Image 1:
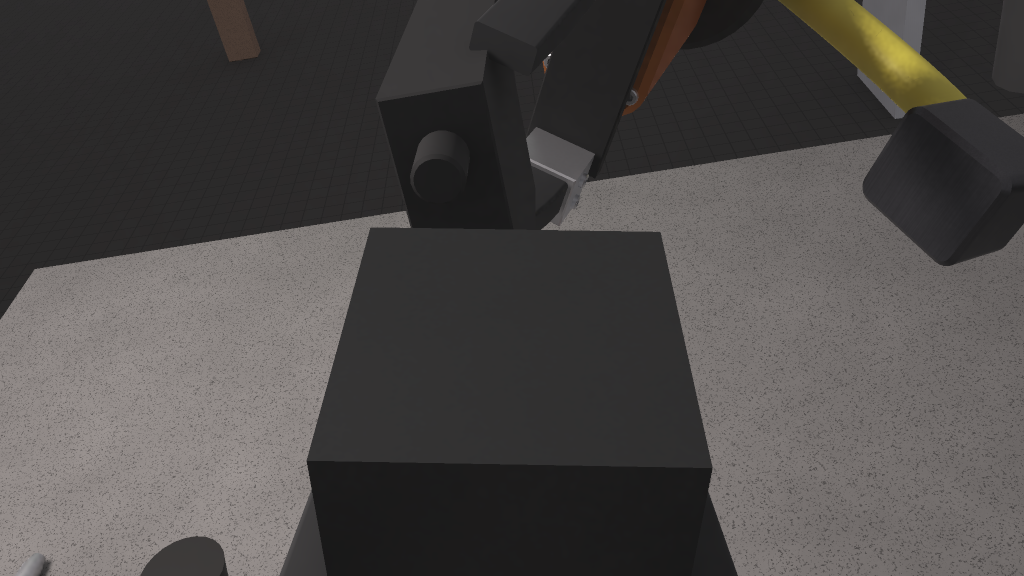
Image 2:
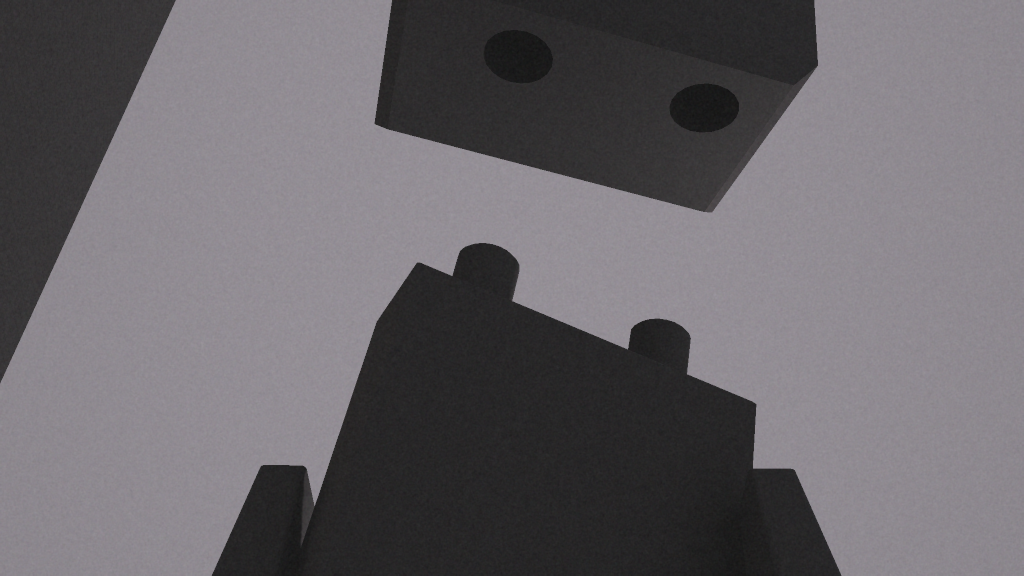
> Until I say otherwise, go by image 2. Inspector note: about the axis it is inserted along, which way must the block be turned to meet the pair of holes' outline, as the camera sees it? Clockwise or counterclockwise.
counterclockwise

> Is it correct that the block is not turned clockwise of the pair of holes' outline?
No

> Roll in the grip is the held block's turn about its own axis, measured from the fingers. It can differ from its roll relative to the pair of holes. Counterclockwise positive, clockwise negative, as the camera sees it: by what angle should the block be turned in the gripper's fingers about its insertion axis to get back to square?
24.8°

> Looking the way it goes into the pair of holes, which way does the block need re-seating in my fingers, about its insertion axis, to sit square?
Counterclockwise

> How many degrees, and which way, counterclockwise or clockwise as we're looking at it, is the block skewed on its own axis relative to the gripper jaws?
24.8 degrees clockwise

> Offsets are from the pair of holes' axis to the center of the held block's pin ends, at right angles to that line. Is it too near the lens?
No

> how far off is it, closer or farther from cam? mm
farther, 16.8 mm

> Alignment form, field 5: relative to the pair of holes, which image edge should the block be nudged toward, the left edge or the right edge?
Right edge

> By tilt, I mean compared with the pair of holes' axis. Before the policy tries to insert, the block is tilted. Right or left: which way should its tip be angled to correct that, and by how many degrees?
Left, 3.4 degrees

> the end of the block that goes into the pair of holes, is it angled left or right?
right

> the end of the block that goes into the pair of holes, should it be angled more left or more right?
left
